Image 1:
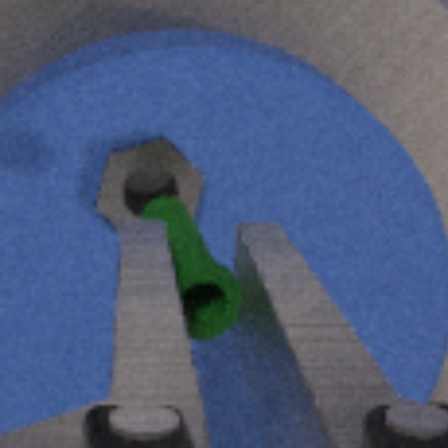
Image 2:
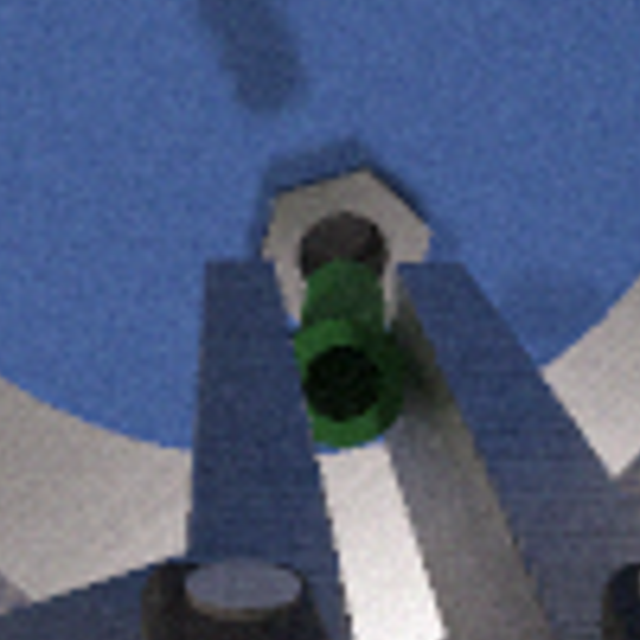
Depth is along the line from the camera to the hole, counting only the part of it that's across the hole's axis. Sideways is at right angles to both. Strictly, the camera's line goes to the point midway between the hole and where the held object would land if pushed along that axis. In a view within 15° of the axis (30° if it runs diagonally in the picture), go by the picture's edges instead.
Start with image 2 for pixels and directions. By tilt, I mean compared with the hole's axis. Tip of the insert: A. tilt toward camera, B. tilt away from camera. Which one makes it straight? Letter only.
A

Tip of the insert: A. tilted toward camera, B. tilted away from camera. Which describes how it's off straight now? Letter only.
B

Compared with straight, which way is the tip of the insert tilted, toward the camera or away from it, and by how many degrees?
Away from the camera, 5°

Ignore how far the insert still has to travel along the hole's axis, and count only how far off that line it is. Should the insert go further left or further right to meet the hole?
right

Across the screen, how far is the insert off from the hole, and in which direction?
1 mm to the left

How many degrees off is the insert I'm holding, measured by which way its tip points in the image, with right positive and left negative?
4°

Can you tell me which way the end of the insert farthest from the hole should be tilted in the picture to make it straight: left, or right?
Right
